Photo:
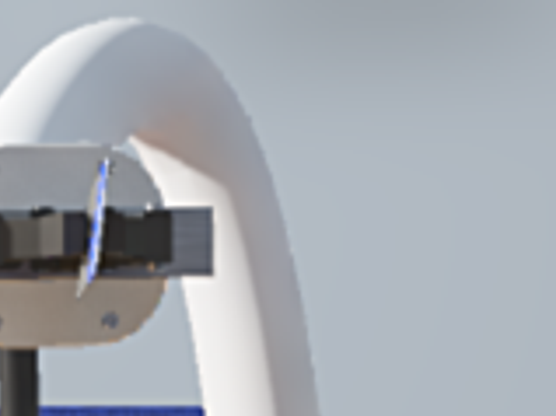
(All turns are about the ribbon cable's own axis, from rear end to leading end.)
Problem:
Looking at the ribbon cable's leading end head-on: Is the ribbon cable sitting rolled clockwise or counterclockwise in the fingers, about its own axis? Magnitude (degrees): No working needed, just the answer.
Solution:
10° clockwise
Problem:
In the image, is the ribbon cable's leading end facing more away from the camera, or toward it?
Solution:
Toward
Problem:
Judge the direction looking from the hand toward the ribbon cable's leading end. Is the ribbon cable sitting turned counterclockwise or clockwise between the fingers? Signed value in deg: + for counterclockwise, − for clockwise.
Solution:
10
